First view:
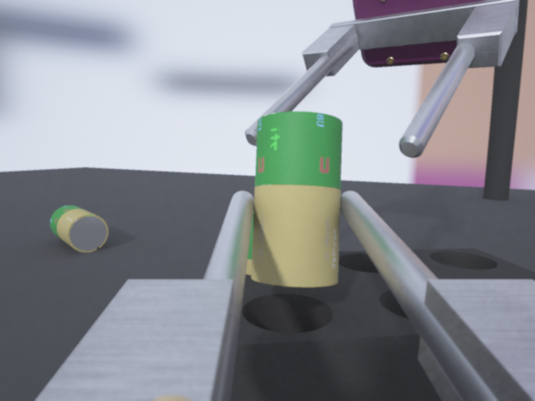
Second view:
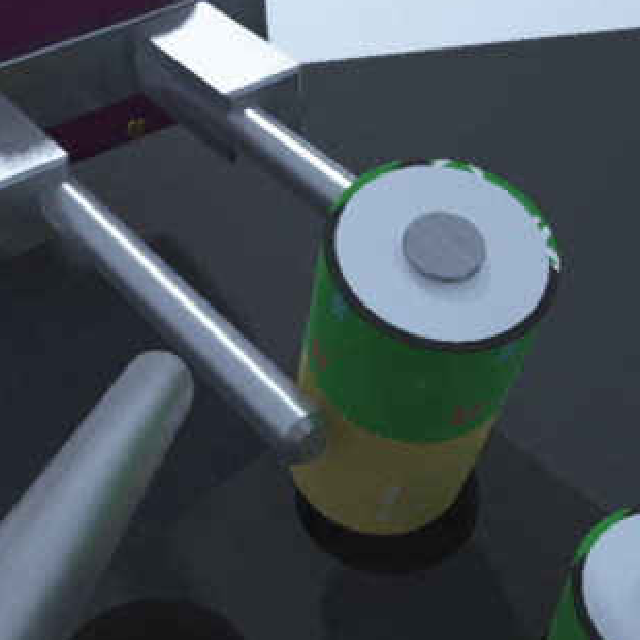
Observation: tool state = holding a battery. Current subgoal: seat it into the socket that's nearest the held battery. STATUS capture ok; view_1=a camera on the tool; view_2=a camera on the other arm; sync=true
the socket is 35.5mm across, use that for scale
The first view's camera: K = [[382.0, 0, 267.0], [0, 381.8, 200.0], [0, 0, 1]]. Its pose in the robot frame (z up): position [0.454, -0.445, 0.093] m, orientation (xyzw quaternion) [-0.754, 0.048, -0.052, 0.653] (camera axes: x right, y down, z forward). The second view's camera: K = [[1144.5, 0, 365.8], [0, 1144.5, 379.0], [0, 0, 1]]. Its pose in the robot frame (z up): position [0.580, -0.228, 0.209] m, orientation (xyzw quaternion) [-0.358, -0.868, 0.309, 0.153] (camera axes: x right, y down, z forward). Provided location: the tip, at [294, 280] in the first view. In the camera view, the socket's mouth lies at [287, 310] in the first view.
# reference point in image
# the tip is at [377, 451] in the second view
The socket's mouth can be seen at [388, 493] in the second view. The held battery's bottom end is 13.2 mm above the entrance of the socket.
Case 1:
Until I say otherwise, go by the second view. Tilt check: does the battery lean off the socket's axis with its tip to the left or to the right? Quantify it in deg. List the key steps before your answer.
Tip at [377, 451]
50 mm back along its center line: [428, 295]
If it were straight, that would be at [394, 250]
The difference has a component of 37.7 px to the right
At about 6.82 px/mm, that's 37.7 / 6.82 = 5.5 mm
Its top leans asin(5.5 / 50) = 6° that way, so its tip points to the left
=> 6 degrees left
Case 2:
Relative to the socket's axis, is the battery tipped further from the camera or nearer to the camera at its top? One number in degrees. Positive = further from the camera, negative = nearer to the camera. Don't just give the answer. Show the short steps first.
If it were straight, the battery would be seen about 37° from end-on
It's seen about 28° from end-on
Its top leans 37 - 28 = 9° nearer to the camera, so its tip points further from the camera
=> -9
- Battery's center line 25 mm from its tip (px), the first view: [296, 214]
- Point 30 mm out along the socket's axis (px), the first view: [289, 236]
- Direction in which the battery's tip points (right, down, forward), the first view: [-0.04, 1.00, -0.05]
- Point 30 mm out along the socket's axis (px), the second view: [398, 393]
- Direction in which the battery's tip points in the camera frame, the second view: [-0.14, 0.50, 0.85]
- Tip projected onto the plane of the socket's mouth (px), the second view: [373, 492]
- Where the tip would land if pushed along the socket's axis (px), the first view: [293, 312]
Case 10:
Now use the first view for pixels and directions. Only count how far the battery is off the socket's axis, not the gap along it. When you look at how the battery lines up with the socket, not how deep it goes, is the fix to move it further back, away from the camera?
Yes
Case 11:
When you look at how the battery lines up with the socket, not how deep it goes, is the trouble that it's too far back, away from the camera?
No
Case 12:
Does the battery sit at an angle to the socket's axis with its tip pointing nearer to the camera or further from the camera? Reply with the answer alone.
Nearer
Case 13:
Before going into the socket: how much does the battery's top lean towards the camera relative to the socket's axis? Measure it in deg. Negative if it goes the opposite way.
-11
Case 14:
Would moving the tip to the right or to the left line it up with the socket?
Left
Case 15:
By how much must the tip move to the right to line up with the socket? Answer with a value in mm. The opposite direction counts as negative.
-2.2
